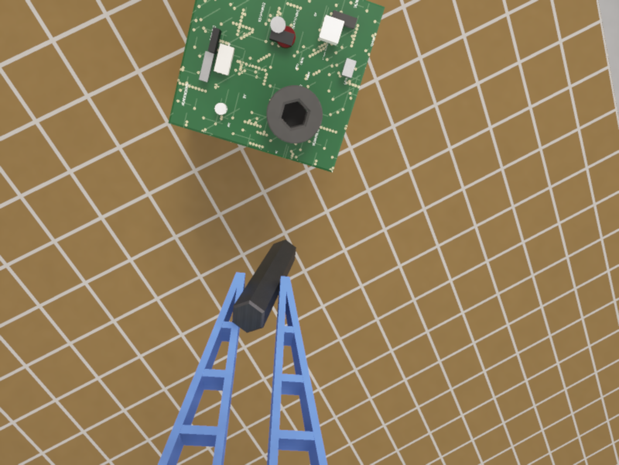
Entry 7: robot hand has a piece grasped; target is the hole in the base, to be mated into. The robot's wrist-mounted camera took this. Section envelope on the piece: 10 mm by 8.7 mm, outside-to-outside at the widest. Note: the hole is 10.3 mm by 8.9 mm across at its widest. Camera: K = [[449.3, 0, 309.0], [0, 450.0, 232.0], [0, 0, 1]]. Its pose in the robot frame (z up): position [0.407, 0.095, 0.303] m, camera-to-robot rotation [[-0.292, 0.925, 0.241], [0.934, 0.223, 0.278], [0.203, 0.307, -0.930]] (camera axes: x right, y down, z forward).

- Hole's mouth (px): [294, 114]
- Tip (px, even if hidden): [284, 251]
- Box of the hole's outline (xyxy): [281, 101, 307, 128]
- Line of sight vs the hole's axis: 2°
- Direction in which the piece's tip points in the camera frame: [0.14, -0.31, 0.94]

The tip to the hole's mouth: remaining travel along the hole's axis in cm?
Unclear from nearly end-on: roughly 0.00 to 1.70 cm. A side view would help.
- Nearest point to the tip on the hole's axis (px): [295, 115]
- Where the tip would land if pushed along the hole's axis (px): [284, 241]

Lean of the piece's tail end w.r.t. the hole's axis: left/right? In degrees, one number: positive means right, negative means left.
-11

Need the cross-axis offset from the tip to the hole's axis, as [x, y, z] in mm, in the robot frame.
[-48.3, -9.9, -1.5]

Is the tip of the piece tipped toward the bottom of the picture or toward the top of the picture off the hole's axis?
Up

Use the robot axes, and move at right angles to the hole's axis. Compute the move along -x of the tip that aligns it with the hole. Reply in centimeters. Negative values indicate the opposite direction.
+4.83

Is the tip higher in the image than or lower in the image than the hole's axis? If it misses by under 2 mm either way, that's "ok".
Lower

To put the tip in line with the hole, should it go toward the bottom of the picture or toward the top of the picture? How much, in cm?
Up, 4.91 cm

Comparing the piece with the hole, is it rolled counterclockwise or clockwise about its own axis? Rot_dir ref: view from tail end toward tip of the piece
Counterclockwise

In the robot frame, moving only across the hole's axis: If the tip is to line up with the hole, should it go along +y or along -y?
-y

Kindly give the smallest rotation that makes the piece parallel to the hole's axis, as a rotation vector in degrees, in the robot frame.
[-10, -6, -1]
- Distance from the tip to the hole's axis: 4.93 cm
